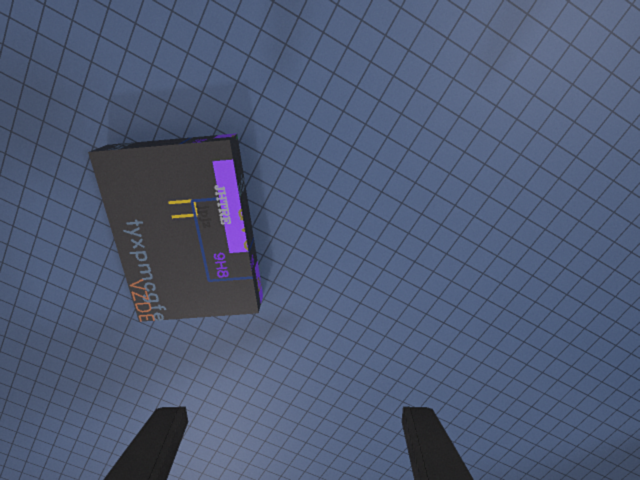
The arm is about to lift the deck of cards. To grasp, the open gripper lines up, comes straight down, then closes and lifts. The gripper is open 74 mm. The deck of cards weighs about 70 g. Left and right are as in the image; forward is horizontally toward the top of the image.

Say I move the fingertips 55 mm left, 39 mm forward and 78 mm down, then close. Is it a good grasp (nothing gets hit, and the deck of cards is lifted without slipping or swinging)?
Yes

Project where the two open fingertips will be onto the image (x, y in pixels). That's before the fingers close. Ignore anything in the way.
(109, 227) and (263, 226)

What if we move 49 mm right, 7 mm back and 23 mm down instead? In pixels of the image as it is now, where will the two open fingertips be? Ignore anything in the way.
(329, 383) and (514, 382)

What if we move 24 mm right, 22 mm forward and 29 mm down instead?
(263, 313) and (454, 312)

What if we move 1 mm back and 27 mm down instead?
(207, 364) and (390, 363)
